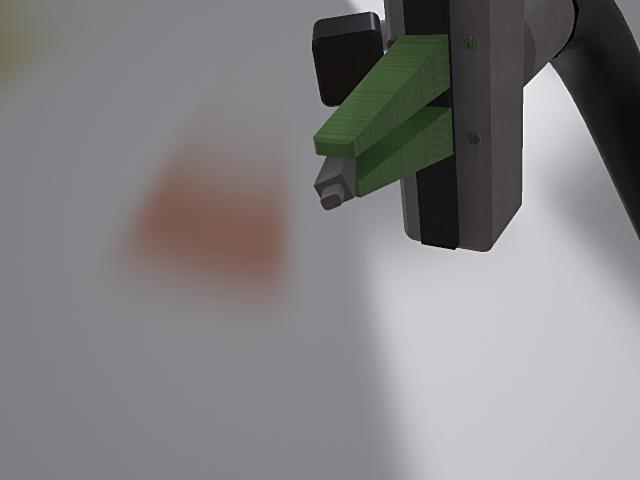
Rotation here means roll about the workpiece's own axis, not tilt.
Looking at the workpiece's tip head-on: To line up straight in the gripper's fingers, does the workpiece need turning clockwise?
Yes
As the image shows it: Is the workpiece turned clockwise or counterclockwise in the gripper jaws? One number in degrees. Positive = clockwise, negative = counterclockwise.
-19
